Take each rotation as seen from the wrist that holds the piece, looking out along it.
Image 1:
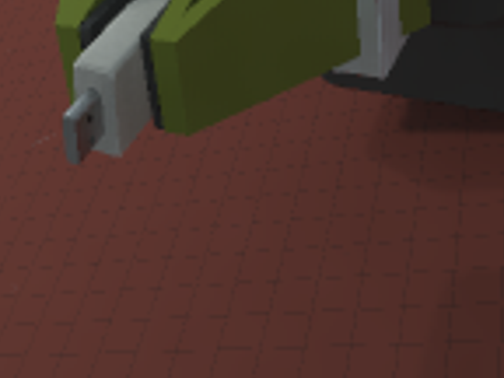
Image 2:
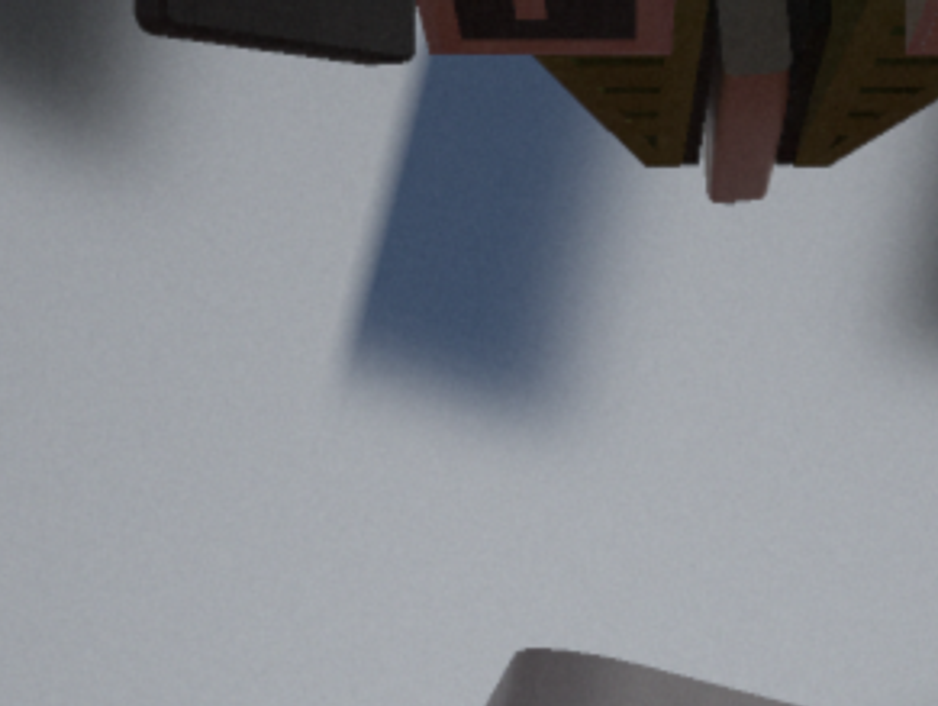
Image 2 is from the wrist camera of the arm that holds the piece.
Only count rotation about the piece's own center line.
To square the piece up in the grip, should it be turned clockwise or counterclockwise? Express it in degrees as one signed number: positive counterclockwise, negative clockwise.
-5

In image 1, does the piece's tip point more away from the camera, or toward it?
Toward

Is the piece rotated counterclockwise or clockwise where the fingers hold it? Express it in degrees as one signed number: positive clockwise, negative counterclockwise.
-5
